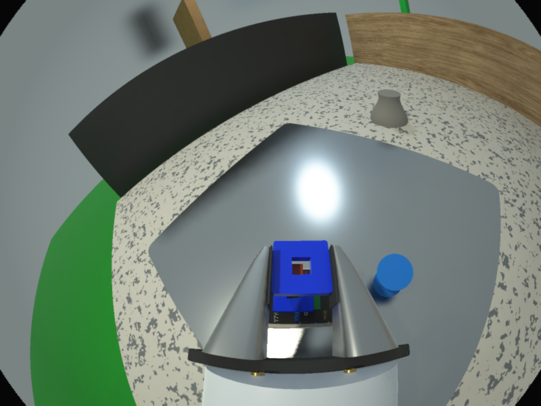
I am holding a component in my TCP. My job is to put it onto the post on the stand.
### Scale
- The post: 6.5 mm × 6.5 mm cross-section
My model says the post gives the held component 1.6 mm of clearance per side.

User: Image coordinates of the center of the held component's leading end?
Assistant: (300, 269)
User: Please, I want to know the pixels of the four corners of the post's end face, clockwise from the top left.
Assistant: (290, 263), (302, 263), (303, 274), (290, 274)
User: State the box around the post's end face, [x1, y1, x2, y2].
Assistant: [290, 263, 303, 274]
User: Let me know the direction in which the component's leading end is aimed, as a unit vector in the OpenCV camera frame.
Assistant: [0.06, 0.66, 0.75]
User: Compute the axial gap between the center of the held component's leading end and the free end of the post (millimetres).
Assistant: 1.4
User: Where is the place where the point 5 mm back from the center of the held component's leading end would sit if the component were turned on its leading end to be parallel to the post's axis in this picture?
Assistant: (301, 265)
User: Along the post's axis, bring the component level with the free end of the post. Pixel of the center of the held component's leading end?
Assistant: (300, 270)
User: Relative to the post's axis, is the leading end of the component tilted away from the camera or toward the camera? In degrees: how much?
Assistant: 0°
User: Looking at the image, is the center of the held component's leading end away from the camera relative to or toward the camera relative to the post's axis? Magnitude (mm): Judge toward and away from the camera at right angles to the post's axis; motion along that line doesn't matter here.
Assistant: 0.3 mm toward
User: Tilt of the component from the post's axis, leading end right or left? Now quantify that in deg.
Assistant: 0°
